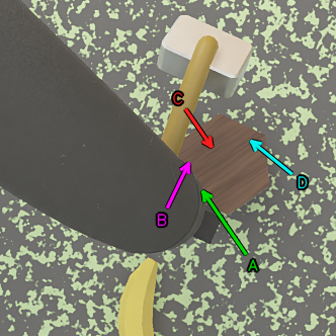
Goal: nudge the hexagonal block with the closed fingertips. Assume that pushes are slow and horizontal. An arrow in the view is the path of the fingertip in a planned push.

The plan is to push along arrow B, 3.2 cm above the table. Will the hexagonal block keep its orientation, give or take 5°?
No
